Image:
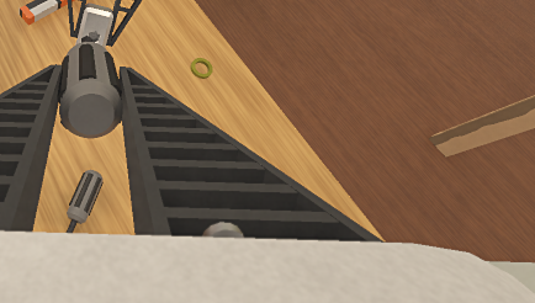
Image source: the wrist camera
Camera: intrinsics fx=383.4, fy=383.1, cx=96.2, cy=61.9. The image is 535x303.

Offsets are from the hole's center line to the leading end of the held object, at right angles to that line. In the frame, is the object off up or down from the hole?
up
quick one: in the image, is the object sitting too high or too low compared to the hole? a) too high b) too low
a
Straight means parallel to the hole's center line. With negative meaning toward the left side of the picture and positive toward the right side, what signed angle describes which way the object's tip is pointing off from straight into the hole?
-3°
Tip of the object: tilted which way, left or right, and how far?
3° to the left
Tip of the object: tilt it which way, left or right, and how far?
3° to the right
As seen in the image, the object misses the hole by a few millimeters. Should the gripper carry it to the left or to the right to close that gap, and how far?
To the right, 3.7 mm
